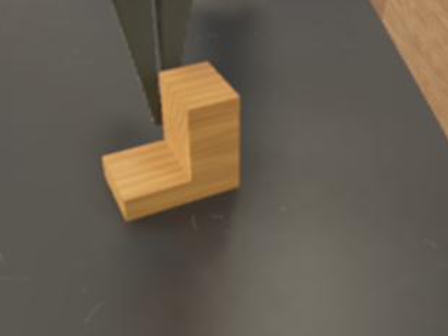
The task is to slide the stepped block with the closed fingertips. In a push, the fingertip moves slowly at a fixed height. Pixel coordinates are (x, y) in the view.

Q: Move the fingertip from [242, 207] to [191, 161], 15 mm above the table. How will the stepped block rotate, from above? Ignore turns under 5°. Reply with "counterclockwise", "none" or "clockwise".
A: none
